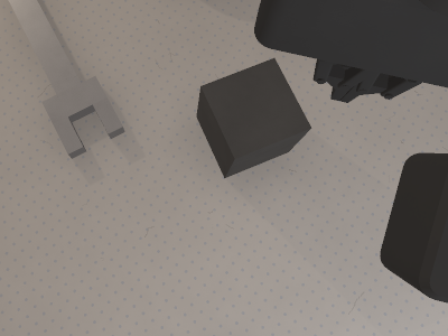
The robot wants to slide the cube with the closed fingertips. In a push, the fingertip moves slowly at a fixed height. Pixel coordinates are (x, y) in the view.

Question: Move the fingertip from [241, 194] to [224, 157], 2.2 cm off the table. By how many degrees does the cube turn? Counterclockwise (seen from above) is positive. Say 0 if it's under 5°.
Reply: -22
